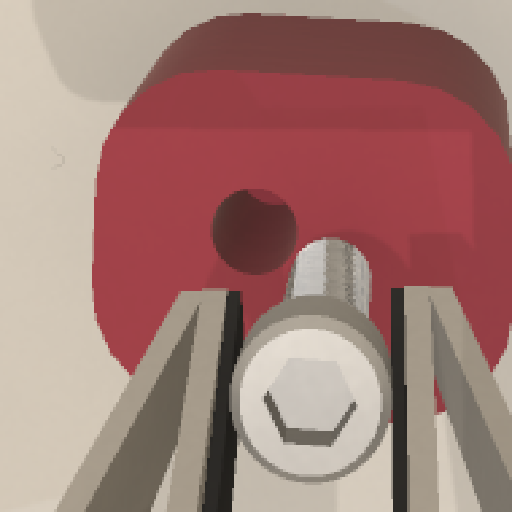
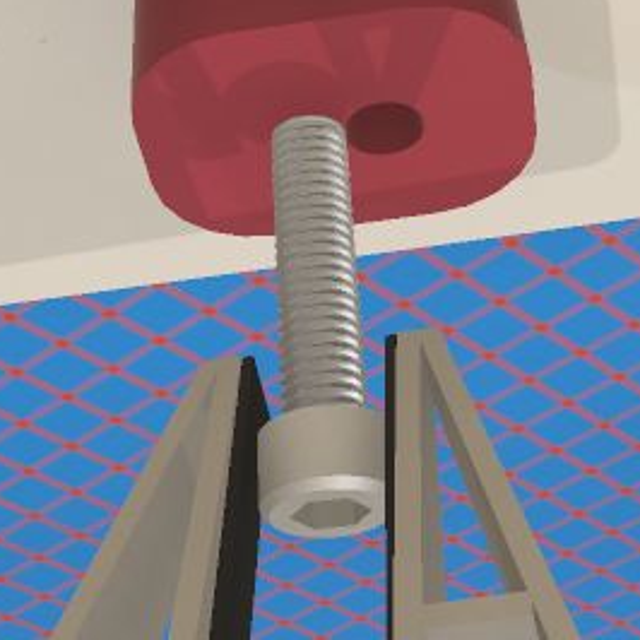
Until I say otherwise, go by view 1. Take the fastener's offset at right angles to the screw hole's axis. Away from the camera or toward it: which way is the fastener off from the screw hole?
away
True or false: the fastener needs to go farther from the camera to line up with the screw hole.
False
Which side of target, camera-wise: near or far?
Far.
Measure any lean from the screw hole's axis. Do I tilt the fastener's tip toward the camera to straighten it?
Yes.
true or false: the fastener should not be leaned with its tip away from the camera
true
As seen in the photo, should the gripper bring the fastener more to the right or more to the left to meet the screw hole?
It should bring it more to the left.
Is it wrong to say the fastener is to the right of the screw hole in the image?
No
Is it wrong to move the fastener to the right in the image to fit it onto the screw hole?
Yes
